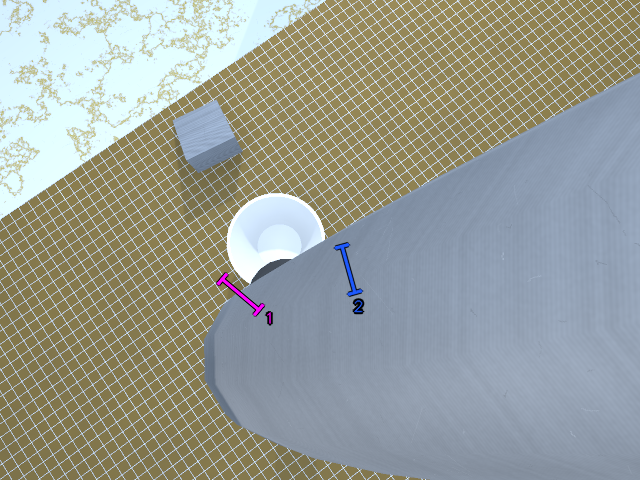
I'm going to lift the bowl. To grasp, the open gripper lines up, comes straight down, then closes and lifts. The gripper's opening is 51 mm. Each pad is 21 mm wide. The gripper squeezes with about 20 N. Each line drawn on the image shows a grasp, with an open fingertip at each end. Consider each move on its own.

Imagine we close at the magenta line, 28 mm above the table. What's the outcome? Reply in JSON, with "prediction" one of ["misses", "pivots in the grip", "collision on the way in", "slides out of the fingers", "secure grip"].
{"prediction": "misses"}

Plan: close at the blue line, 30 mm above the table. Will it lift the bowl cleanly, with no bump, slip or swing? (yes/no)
no
